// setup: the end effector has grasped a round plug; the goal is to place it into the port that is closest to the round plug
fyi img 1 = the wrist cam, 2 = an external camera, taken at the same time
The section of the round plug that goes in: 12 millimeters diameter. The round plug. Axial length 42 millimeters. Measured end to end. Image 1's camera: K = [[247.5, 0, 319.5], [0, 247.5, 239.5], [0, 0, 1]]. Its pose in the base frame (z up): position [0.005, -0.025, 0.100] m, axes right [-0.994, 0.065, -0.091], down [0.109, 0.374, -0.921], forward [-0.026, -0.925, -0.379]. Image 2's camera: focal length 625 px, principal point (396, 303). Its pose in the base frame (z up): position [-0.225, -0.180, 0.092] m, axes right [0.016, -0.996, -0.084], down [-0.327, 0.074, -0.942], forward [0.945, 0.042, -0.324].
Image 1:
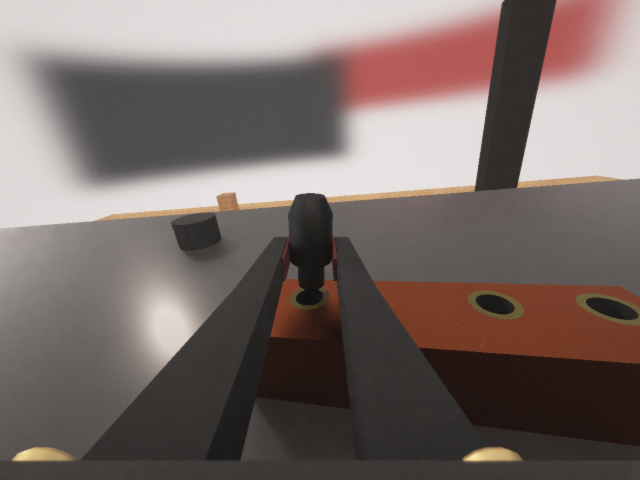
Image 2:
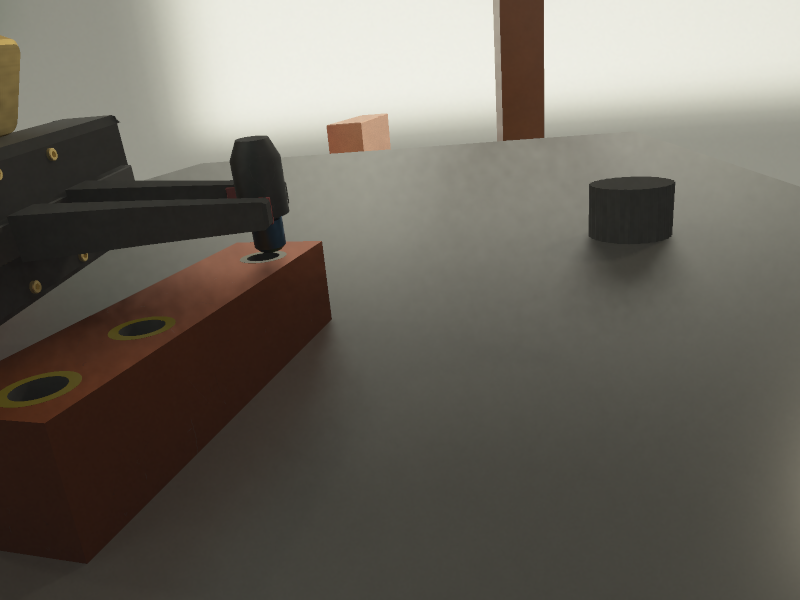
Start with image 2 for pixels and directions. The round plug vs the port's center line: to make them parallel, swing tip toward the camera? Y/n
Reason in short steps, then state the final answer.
If it were straight, the round plug would be seen about 77° from end-on
It's seen about 72° from end-on
Its tail end leans 77 - 72 = 5° toward the camera, so its tip points away from the camera
Answer: Yes
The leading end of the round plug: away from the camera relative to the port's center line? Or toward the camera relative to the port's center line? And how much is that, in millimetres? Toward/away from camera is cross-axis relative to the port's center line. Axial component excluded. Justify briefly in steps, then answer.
Image 2: tip at (271, 249), port at (263, 256)
Image 1: tip at (311, 286), port at (309, 297)
Let g be the gap along the axis, d the offset away from image 2's camera, and s the offset to the right in image 2
s ≈ 3.4 mm
In image 2 it looks 2.5 mm out along the axis: 0.97 g + 0.23 d = 2.5
In image 1 it looks 1.5 mm across the axis (right is positive): -0.98 d - 0.19 s = 1.5
Solving: g = 3.1 mm, d = -2.2 mm
Answer: Toward, 2.2 mm
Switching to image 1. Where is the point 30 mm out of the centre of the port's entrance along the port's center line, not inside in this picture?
(301, 235)
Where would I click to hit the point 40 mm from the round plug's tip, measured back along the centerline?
(310, 200)
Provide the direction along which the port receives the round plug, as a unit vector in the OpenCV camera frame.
[0.09, 0.92, 0.38]
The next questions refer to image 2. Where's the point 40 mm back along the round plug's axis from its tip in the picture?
(252, 143)
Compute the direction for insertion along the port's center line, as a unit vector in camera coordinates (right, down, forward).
[0.08, 0.94, 0.32]
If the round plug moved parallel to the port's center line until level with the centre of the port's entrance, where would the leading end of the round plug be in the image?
(272, 257)
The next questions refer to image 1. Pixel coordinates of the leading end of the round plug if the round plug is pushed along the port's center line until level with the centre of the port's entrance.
(312, 291)
